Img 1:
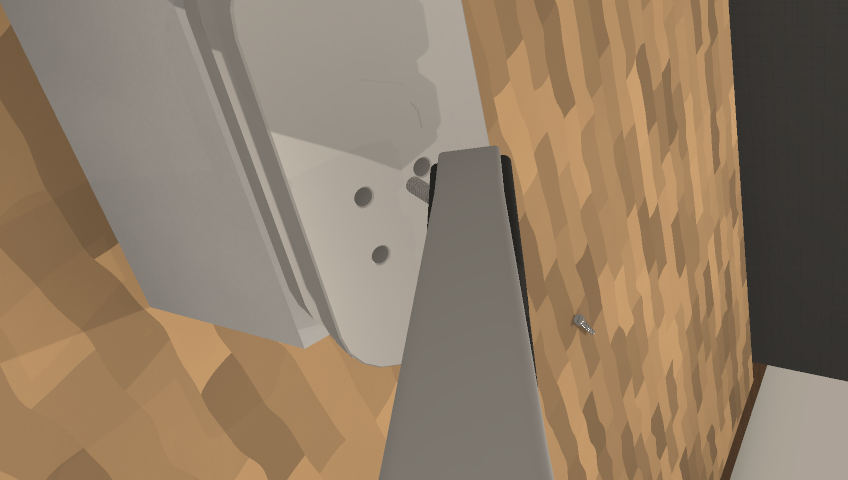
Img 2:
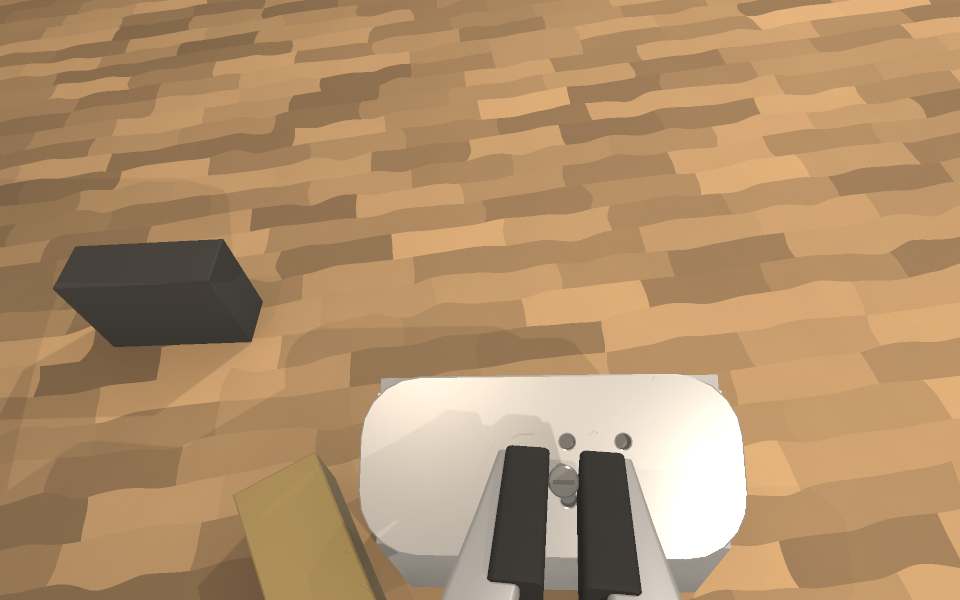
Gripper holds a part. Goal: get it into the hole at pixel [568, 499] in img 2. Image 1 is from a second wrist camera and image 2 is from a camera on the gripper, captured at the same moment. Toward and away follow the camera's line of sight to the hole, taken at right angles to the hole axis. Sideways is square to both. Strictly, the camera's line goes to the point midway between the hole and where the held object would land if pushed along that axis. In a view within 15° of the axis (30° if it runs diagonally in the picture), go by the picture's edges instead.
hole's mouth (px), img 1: [364, 197]
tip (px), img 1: [412, 184]
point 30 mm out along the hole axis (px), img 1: [460, 261]
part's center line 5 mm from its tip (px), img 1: [427, 193]
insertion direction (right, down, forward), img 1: [-0.54, -0.36, 0.76]
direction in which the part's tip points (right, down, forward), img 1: [-0.52, -0.37, 0.77]
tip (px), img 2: [561, 469]
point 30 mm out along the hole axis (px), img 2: [574, 519]
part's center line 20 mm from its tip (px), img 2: [563, 479]
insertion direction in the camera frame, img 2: [0.10, 0.20, 0.98]
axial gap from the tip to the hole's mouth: 6.2 mm
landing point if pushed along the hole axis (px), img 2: [560, 467]
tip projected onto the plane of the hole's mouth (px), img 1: [394, 173]
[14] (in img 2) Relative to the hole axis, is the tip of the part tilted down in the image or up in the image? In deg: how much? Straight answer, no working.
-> up, 1°
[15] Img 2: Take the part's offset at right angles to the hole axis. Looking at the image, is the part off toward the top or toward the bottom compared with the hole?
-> It's off toward the top of the image.
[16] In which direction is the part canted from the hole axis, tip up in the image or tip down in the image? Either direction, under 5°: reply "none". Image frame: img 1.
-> none
